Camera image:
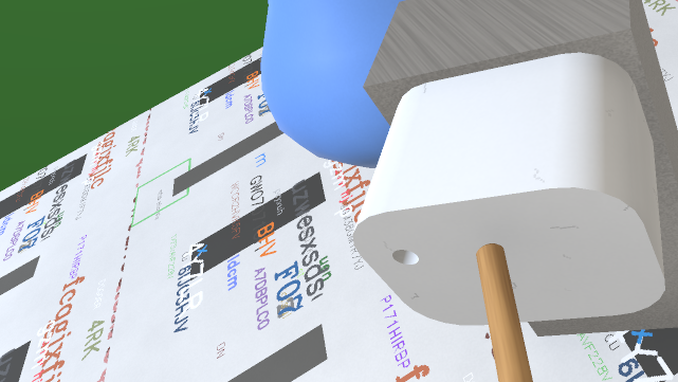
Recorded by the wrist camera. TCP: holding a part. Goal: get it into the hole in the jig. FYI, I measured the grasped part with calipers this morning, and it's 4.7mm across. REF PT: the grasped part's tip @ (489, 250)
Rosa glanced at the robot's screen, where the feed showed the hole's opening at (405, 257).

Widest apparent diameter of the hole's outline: 27 px
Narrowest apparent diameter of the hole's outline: 14 px
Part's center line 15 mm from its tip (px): (506, 336)
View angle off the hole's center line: 61°
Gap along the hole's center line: 3.5 mm
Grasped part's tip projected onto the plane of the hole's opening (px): (492, 232)
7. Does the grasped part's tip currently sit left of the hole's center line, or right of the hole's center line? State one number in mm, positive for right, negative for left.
13.9
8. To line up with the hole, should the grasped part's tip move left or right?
Left
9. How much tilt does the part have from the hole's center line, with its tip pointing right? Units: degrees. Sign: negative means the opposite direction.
-17
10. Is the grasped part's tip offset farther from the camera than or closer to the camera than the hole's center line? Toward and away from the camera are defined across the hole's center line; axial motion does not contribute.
Closer
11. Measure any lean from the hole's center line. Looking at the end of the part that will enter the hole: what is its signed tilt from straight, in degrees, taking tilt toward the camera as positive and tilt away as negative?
-6°
